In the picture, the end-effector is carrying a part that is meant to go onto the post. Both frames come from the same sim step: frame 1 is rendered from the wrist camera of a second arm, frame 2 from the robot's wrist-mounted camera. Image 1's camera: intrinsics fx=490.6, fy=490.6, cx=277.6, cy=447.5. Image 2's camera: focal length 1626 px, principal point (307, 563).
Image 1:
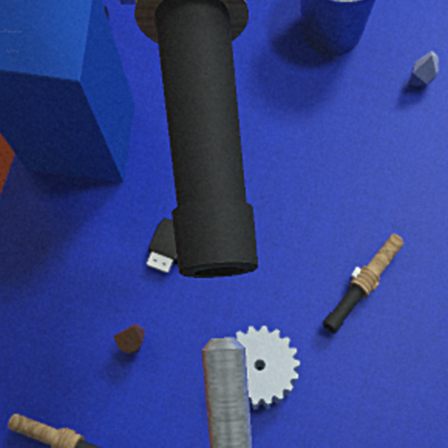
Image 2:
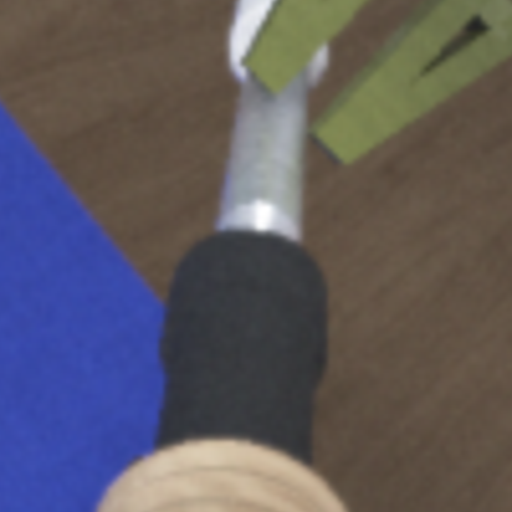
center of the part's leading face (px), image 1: (219, 271)
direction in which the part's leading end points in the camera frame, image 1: [0.09, 0.98, 0.20]
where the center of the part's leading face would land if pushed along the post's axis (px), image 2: (254, 250)
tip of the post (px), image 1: (222, 338)
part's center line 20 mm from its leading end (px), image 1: (202, 116)
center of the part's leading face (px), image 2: (248, 299)
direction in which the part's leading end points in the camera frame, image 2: [0.02, -0.58, 0.81]
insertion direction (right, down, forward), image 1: [0.05, 0.97, 0.23]
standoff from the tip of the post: 9.3 mm
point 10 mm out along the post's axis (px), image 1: (217, 266)
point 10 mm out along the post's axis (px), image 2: (250, 305)
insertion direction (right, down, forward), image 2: [0.02, -0.54, 0.84]
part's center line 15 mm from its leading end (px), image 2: (238, 405)
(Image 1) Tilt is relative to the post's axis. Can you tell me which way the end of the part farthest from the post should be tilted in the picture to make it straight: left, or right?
Right
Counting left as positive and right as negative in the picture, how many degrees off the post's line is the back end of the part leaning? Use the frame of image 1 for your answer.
2°
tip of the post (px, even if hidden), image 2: (256, 252)
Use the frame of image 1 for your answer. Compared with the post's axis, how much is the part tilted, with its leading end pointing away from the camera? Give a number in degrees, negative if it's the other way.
-2
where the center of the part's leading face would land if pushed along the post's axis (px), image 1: (224, 338)
